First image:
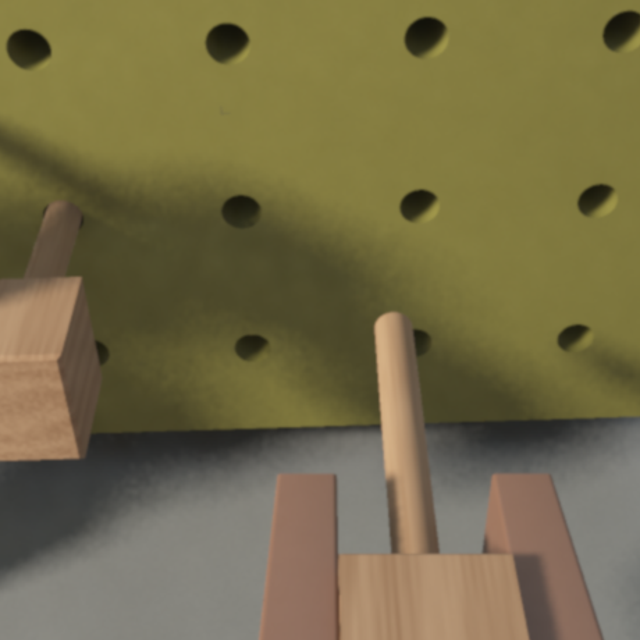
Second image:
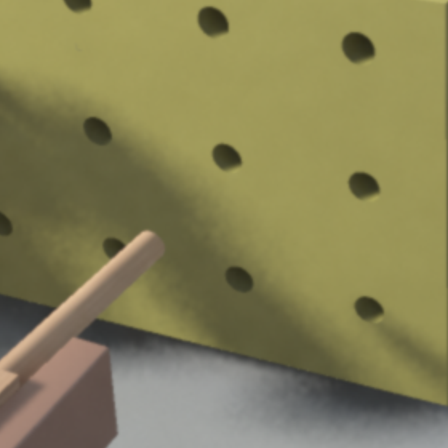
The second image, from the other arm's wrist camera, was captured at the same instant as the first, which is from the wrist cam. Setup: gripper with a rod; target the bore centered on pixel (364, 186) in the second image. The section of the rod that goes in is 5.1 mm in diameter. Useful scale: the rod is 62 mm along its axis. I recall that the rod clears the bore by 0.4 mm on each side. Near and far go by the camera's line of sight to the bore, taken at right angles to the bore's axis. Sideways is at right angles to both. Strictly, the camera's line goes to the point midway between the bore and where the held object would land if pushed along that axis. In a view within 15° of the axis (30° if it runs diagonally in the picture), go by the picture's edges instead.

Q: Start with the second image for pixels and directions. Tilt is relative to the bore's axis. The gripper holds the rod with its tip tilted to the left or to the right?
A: The tip is tilted to the right.
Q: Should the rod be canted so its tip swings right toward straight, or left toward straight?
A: Left
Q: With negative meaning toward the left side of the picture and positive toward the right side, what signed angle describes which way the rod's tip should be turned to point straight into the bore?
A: -3°
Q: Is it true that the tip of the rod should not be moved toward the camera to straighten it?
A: No
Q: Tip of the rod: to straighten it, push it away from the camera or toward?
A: Toward
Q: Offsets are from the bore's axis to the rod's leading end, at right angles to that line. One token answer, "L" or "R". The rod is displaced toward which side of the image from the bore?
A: L
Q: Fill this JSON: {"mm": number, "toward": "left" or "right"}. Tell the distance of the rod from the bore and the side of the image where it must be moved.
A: {"mm": 20, "toward": "right"}
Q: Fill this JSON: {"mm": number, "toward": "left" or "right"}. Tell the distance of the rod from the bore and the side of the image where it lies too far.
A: {"mm": 20, "toward": "left"}
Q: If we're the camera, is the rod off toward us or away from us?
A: away from us
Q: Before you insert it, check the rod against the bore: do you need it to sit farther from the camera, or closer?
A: Closer
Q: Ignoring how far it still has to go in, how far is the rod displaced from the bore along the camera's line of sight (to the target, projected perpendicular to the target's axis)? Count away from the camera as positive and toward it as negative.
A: +25 mm
